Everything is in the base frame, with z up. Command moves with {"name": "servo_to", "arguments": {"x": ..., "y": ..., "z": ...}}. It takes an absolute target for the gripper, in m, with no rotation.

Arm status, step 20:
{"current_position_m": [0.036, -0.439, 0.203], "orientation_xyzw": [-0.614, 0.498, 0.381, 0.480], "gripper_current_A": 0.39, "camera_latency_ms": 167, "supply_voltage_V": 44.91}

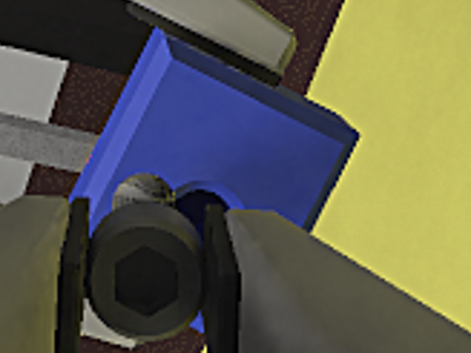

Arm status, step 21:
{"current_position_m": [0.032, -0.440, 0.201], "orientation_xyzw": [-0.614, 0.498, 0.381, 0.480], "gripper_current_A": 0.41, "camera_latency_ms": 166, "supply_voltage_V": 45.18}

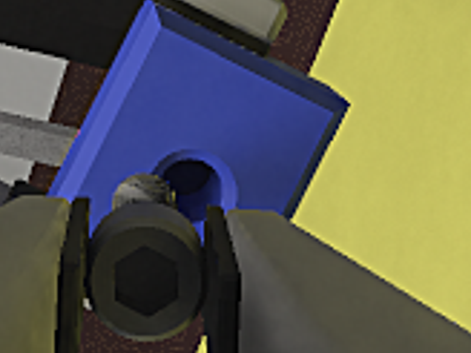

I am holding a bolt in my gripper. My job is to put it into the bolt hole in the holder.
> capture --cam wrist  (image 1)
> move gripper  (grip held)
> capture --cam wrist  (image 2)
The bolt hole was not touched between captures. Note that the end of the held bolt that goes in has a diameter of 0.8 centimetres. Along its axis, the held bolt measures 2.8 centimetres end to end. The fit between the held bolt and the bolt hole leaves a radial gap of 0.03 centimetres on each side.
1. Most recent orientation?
[-0.614, 0.498, 0.381, 0.480]

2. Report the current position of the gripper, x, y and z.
[0.032, -0.440, 0.201]

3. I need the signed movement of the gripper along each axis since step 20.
[-0.004, -0.001, -0.002]

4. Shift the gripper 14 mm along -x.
{"name": "servo_to", "arguments": {"x": 0.018, "y": -0.440, "z": 0.201}}
